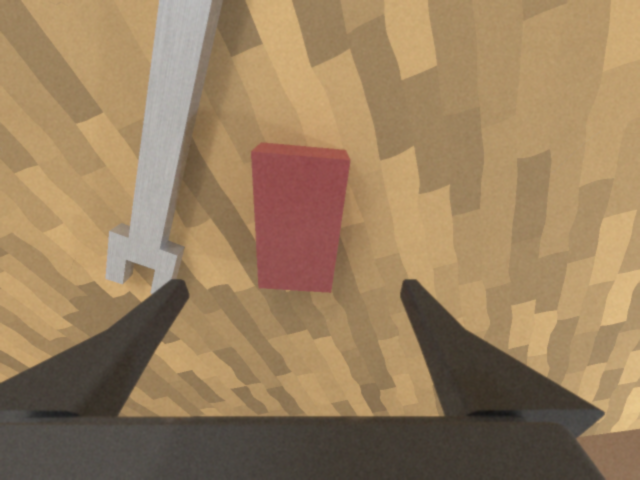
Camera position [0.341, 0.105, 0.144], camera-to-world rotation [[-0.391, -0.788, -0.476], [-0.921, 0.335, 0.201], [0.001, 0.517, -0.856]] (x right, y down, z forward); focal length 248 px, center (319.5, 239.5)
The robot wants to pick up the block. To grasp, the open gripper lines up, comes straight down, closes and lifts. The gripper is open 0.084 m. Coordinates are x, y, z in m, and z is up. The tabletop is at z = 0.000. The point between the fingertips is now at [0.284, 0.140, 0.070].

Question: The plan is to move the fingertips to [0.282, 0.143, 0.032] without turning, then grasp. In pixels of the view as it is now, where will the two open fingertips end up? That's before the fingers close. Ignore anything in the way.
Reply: [217, 243] and [375, 243]

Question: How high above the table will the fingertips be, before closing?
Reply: 0.032 m

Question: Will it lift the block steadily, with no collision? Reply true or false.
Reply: false

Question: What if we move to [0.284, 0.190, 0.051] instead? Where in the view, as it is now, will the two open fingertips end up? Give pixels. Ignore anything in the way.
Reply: [123, 291] and [292, 291]
